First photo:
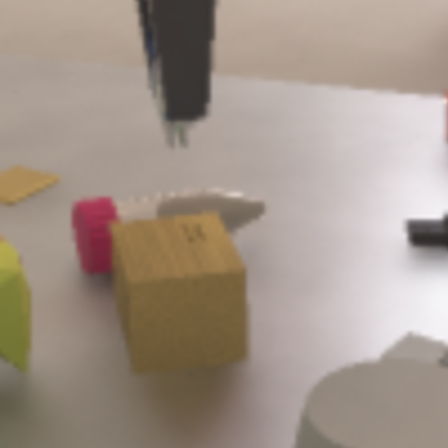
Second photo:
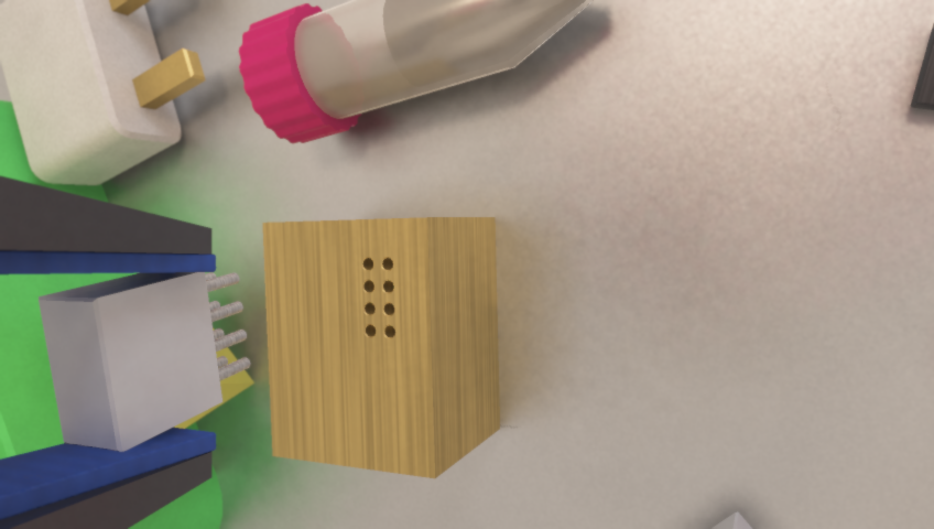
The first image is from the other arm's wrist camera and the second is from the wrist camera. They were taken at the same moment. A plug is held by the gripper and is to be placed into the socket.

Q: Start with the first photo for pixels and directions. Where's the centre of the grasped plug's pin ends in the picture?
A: (174, 139)
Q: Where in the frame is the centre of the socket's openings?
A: (193, 231)
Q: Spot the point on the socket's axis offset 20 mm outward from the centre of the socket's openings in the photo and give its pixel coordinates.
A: (191, 164)
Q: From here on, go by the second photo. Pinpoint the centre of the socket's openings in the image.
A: (378, 297)
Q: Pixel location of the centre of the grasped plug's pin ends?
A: (229, 320)
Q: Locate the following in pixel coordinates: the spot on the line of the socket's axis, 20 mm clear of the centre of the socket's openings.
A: (297, 314)
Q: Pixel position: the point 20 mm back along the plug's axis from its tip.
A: (82, 373)
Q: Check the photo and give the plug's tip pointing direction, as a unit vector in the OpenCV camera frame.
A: [0.40, -0.18, 0.90]
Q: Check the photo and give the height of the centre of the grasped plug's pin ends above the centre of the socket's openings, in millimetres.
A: 27.6 mm
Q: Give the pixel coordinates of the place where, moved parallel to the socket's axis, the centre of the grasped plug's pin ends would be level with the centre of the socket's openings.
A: (354, 296)
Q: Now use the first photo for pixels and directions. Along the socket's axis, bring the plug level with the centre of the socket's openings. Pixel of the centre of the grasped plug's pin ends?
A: (178, 233)
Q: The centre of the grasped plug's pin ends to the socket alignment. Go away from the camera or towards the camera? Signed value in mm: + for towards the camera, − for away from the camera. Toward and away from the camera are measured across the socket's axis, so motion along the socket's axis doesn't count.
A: -0.5
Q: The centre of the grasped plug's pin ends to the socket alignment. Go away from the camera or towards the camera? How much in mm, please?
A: away, 0.5 mm
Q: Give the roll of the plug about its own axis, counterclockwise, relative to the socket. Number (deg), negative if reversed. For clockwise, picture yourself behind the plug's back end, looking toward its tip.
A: 0.0
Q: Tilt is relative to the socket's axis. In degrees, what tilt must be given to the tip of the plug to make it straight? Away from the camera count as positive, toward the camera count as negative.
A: -6.5°
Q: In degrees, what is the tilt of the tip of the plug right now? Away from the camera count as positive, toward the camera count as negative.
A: +6.5°
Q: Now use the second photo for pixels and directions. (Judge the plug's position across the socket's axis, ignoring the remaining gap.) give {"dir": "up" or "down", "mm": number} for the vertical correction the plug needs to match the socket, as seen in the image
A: {"dir": "down", "mm": 0.9}
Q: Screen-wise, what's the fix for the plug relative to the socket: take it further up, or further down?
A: Take it further down on the screen.
